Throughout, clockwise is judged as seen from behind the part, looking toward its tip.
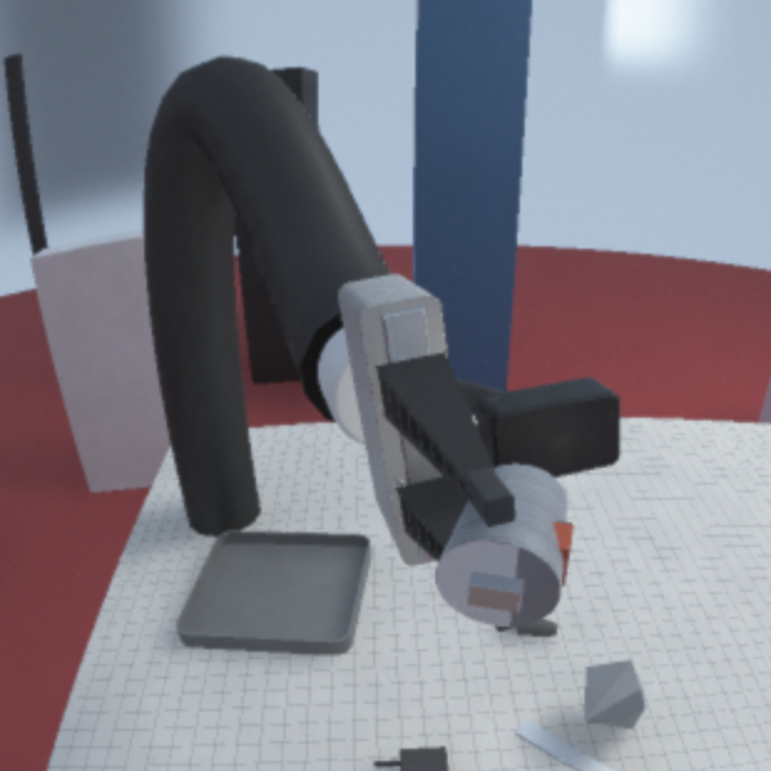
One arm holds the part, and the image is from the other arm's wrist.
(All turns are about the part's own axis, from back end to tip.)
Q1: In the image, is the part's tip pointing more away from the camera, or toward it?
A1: toward
